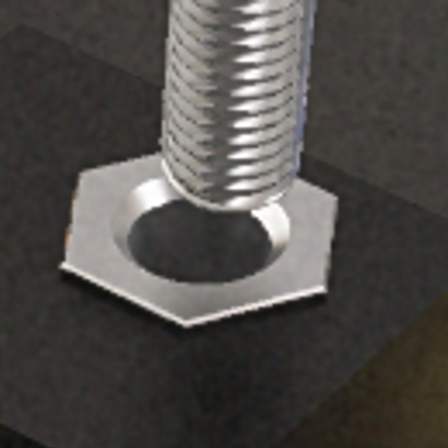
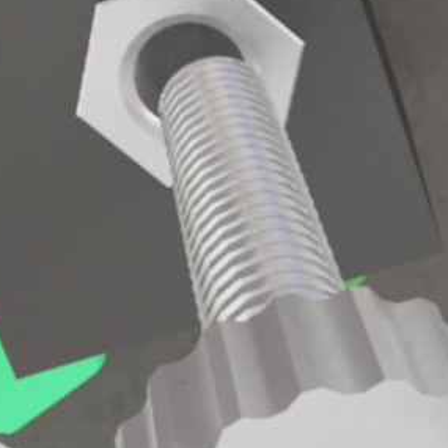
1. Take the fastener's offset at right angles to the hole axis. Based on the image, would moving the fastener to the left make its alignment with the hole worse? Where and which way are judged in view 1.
No
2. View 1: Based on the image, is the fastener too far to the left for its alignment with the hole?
No
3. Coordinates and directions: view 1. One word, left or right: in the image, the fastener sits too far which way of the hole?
right
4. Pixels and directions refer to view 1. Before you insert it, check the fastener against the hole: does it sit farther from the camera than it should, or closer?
Closer
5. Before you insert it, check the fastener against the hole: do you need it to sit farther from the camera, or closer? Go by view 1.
Farther
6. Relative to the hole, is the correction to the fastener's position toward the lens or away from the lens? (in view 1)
Away from the lens
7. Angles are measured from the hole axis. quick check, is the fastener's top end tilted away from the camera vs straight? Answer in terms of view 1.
no
